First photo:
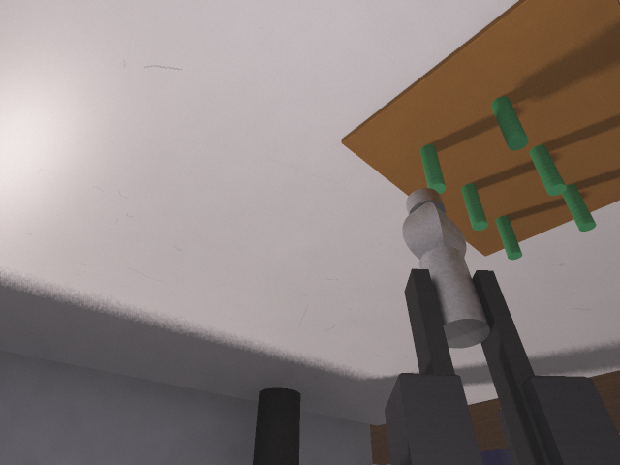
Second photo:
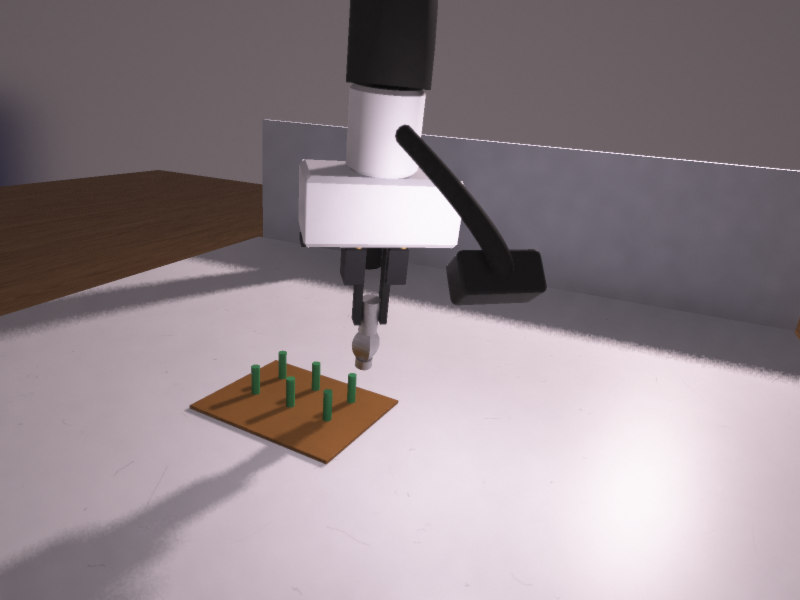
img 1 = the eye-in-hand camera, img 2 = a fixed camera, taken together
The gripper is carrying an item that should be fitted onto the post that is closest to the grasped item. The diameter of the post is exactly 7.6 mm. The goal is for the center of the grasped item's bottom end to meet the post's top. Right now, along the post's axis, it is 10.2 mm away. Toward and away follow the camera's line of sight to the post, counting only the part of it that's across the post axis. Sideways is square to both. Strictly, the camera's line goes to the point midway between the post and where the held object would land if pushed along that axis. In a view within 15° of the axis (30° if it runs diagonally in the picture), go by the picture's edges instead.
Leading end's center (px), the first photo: (423, 201)
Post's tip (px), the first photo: (437, 189)
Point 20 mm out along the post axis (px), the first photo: (445, 223)
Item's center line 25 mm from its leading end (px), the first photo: (435, 240)
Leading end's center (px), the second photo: (363, 365)
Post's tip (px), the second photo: (352, 374)
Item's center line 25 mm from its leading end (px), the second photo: (366, 341)
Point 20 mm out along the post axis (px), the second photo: (353, 354)
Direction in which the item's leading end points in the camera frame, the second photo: [-0.13, 0.86, 0.49]
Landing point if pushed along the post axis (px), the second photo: (362, 375)
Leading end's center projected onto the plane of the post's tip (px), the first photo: (419, 184)

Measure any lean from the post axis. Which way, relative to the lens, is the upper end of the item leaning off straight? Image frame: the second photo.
Toward the lens

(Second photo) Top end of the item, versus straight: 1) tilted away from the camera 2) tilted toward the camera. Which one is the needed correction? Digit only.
1

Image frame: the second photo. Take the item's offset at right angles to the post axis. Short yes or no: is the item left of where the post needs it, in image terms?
No

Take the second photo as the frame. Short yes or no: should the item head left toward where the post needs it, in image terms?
Yes

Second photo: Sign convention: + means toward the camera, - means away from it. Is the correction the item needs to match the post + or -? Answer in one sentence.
The correction is -.

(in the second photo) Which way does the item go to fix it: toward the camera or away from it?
Away from the camera, 1.0 mm.

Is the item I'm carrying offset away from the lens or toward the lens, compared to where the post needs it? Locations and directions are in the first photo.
It's offset toward the lens.

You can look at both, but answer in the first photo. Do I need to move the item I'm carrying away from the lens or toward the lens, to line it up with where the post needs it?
I need to move it away from the lens.
